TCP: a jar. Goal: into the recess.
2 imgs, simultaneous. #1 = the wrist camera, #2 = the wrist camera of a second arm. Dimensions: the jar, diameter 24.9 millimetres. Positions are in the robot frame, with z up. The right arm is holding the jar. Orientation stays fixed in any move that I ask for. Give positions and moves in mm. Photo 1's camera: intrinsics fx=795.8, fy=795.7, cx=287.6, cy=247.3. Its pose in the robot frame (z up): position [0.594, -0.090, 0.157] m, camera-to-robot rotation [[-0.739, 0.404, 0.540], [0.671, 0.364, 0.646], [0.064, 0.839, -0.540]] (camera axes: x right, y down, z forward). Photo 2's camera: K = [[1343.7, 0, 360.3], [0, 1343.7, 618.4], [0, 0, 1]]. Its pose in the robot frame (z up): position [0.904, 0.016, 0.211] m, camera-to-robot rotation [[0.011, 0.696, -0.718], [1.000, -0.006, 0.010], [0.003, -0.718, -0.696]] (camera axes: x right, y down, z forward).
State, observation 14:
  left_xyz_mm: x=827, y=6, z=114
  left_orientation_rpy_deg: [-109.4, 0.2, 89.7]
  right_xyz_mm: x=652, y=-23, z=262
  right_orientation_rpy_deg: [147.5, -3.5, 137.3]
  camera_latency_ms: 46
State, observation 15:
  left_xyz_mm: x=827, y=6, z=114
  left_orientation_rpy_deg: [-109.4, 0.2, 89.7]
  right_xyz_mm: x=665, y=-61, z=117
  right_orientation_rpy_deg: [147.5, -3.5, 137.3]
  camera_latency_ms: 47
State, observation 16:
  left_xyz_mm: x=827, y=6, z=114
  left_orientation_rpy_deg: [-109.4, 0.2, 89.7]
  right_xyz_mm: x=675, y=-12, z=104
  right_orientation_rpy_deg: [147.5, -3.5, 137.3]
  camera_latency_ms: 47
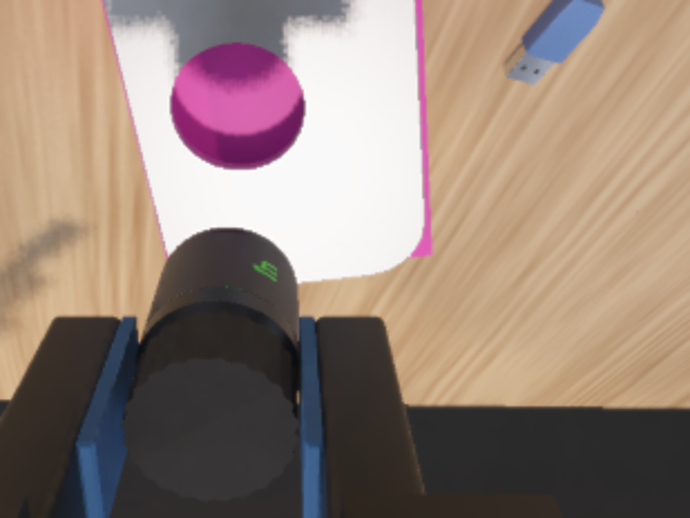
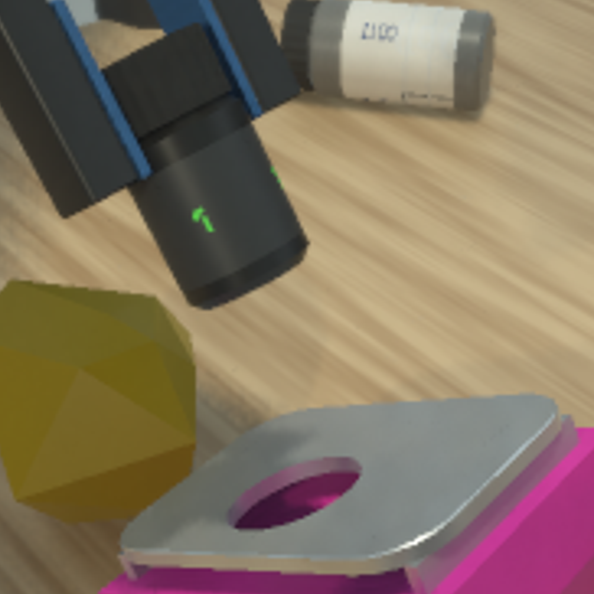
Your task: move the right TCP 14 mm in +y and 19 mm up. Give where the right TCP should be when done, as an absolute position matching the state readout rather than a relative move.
x=675, y=2, z=123

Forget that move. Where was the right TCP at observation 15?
x=665, y=-61, z=117

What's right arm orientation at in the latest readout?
[147.5, -3.5, 137.3]
